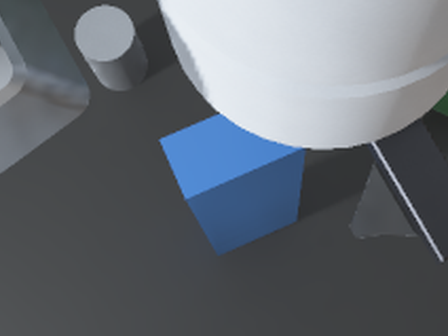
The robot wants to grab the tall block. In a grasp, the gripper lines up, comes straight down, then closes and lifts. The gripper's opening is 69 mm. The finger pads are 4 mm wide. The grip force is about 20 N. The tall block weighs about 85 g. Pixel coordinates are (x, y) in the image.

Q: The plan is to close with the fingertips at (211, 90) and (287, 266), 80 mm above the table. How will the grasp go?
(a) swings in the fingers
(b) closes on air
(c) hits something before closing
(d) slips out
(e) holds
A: e
